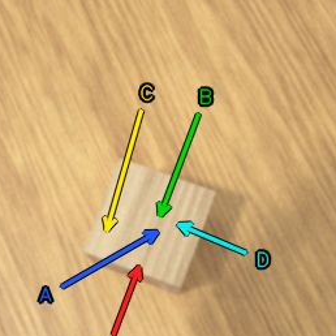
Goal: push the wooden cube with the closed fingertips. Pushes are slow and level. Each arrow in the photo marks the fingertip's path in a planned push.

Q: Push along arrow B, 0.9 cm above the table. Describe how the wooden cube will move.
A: It slides along with almost no turn.
